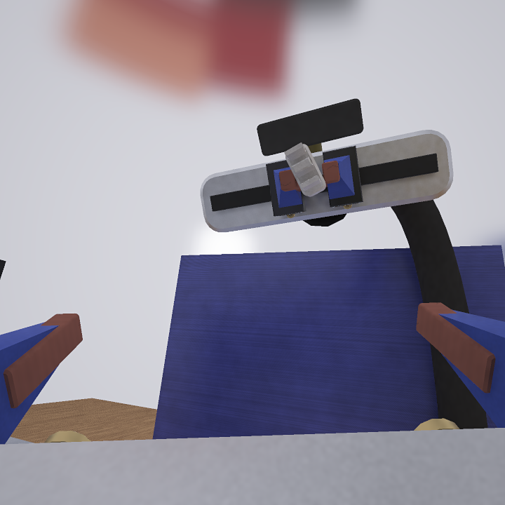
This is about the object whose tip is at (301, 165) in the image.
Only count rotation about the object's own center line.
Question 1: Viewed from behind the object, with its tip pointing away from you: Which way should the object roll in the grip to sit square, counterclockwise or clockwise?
counterclockwise
